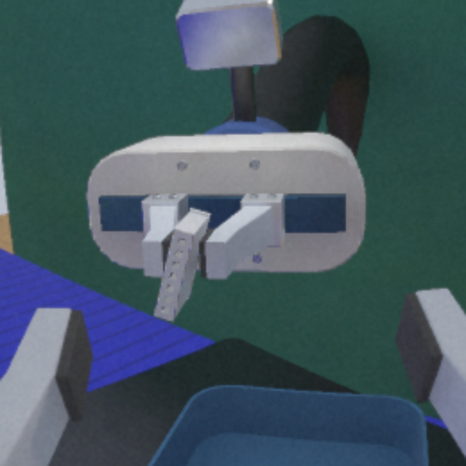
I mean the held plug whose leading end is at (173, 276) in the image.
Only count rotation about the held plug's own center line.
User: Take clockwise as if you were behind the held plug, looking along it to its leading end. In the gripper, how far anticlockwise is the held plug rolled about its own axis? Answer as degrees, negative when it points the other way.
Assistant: 17

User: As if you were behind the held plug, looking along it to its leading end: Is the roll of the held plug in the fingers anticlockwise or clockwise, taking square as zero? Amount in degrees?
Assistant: anticlockwise, 17 degrees

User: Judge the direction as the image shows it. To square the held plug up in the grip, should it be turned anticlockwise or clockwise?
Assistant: anticlockwise
